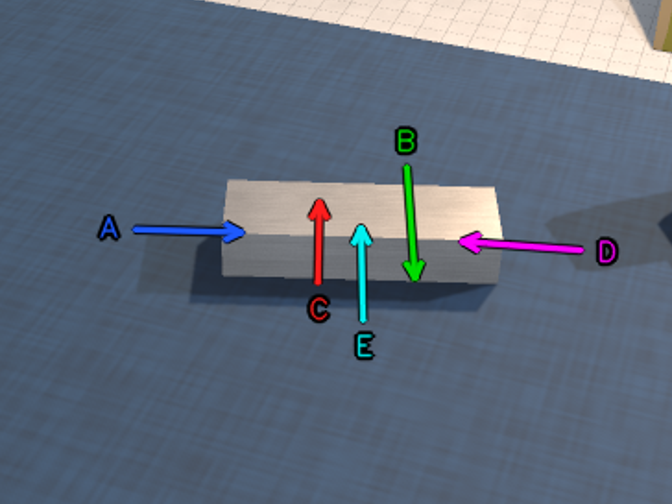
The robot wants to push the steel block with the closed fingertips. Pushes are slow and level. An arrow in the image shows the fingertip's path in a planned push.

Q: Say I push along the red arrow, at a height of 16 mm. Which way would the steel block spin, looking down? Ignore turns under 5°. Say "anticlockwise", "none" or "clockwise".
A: clockwise

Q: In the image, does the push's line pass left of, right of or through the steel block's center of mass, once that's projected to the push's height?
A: Left of it

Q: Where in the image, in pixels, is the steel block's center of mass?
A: (360, 230)

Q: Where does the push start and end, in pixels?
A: From (318, 282) to (319, 202)
